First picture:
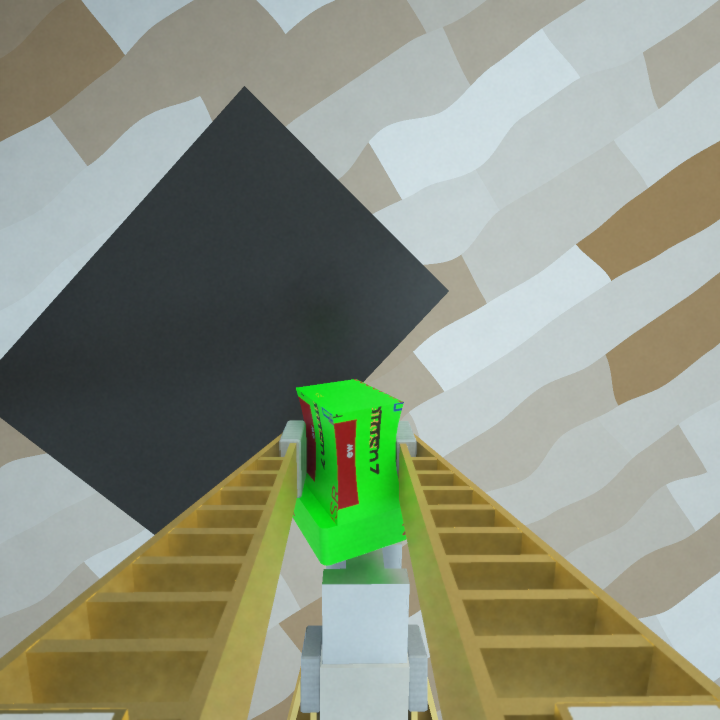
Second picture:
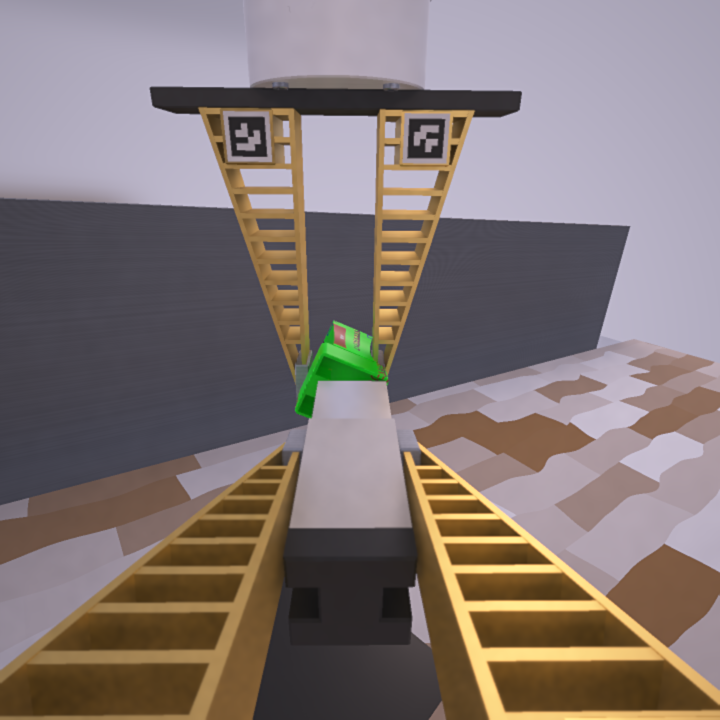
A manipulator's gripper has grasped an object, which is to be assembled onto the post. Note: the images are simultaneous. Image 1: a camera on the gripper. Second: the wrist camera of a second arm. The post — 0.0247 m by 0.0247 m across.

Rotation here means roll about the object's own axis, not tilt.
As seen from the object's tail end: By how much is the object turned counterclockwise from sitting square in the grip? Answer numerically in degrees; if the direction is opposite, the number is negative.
25
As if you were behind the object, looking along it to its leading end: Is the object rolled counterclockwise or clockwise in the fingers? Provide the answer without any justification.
Counterclockwise
